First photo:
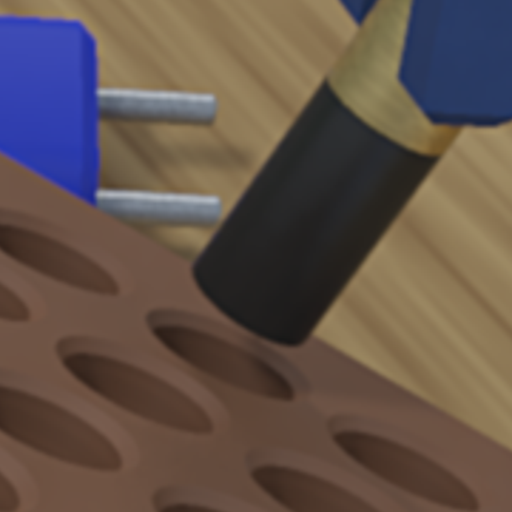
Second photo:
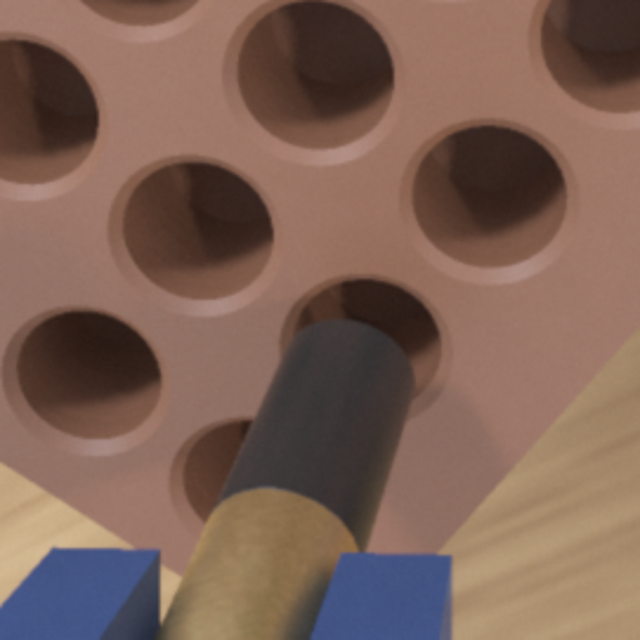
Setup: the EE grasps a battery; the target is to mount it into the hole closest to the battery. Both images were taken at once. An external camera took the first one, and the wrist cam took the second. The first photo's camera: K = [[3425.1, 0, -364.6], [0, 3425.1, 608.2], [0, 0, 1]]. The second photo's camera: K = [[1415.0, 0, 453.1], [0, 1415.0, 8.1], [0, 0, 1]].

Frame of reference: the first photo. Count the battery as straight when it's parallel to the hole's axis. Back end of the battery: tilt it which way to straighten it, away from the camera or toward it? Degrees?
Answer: Away from the camera, 4.0°
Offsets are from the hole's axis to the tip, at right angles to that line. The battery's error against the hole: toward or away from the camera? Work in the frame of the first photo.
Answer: Toward
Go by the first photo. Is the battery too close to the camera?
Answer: Yes.
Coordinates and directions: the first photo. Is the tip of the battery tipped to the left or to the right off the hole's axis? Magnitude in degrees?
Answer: 8.7° left
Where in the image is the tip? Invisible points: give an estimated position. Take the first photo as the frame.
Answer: (247, 305)
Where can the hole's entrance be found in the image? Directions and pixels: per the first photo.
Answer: (228, 353)
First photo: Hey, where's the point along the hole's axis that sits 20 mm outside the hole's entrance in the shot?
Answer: (313, 185)
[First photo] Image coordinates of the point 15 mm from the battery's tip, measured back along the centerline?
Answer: (329, 191)
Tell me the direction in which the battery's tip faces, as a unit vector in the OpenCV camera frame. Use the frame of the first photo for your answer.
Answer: [-0.47, 0.73, 0.50]
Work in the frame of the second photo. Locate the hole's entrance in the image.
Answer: (365, 352)
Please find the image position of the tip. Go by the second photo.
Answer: (349, 373)
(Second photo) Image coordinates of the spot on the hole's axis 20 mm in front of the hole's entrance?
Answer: (341, 462)
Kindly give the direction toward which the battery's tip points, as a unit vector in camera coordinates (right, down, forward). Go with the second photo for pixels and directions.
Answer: [0.17, -0.40, 0.90]
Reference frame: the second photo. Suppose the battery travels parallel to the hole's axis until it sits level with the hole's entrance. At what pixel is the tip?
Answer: (356, 344)
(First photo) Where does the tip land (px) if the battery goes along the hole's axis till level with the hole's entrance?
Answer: (222, 355)
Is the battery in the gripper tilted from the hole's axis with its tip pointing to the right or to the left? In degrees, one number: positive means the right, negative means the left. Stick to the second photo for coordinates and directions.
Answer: 5.1
